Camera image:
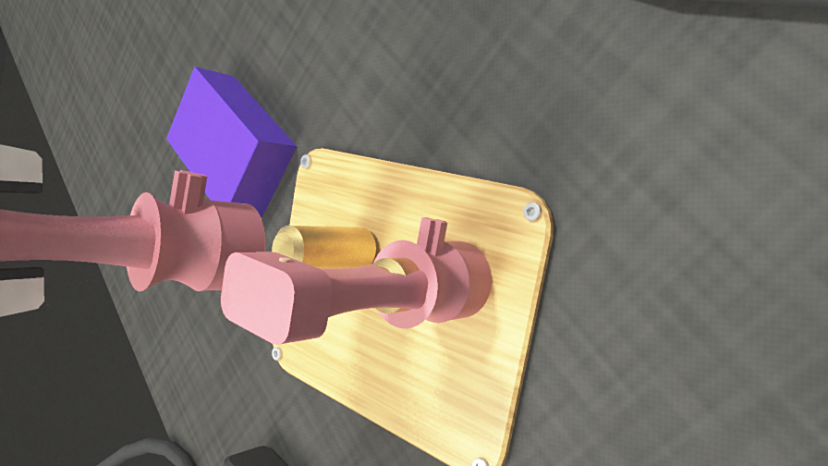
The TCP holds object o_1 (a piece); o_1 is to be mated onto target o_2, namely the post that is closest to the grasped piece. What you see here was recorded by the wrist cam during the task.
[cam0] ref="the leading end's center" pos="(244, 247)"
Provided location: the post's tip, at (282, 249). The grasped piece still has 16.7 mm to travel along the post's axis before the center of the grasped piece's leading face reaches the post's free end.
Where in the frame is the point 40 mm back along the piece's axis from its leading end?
(64, 237)
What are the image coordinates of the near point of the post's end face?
(293, 249)
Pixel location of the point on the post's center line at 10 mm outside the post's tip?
(252, 249)
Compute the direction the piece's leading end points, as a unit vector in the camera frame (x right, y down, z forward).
[0.73, 0.06, 0.68]
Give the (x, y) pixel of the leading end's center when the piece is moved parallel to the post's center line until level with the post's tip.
(296, 246)
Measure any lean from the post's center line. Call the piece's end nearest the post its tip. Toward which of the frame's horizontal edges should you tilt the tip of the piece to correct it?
Toward the top edge
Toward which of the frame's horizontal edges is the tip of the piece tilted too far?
Toward the bottom edge
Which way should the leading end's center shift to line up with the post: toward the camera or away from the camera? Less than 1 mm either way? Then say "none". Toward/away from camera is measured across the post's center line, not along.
away
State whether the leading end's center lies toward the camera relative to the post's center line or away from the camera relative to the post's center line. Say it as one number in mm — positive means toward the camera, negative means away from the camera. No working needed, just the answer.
5.9
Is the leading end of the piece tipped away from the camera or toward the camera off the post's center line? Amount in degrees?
toward, 7.8°
